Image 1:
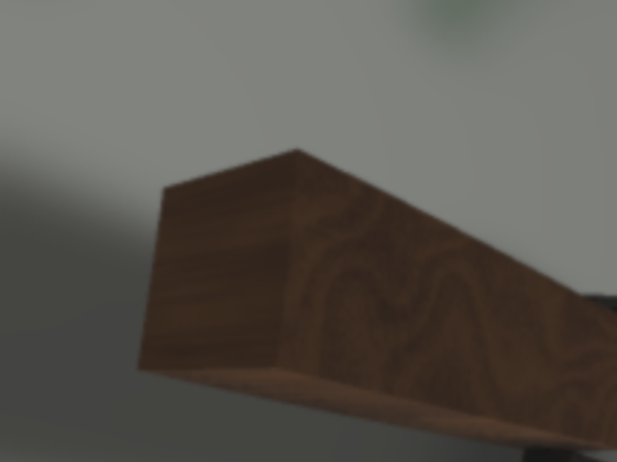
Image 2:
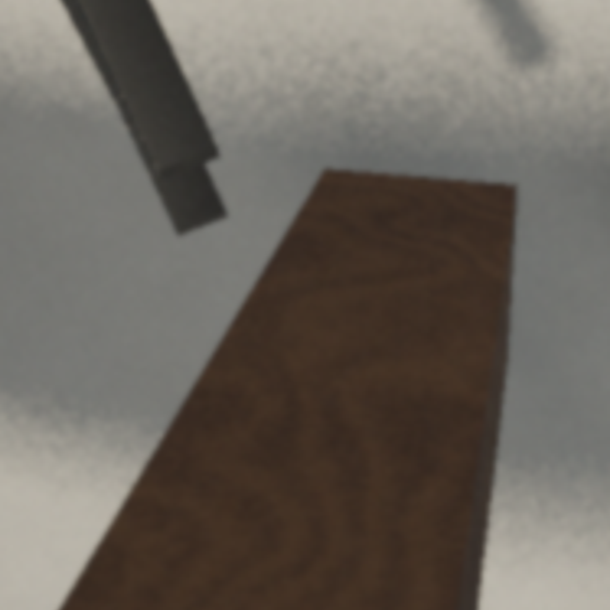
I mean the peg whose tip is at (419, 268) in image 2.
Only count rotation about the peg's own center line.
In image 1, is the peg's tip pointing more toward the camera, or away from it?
Toward
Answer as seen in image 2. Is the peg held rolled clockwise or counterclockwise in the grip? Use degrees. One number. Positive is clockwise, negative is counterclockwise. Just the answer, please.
6
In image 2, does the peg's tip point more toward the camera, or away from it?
Away
